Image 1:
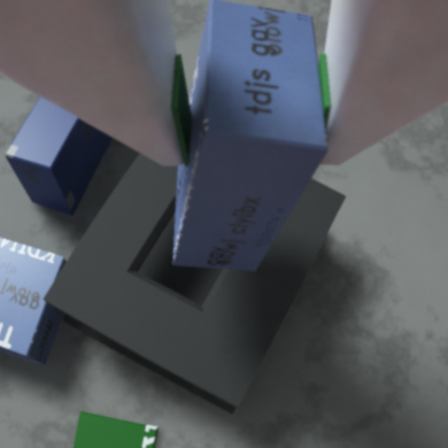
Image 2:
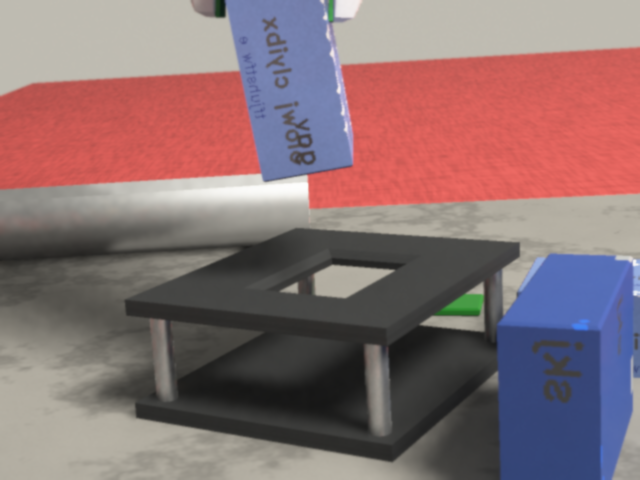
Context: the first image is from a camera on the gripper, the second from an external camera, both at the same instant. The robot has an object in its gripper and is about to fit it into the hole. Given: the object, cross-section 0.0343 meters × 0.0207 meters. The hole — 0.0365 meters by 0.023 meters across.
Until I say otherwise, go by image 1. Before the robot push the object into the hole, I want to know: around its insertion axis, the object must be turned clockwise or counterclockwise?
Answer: Clockwise

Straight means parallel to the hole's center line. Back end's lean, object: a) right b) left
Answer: a

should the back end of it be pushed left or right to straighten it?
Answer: left

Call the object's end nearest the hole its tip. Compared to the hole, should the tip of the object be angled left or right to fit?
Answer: Right.

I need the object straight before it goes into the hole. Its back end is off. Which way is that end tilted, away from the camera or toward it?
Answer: Away from the camera.

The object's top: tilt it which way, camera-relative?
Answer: Toward the camera.

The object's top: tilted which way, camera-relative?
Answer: Away from the camera.

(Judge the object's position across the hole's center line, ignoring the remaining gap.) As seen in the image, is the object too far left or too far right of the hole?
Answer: Too far right

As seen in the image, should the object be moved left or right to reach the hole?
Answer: Left

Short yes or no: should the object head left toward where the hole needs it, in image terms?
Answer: Yes

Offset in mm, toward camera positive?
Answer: 3.2 mm

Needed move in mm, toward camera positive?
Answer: -3.2 mm
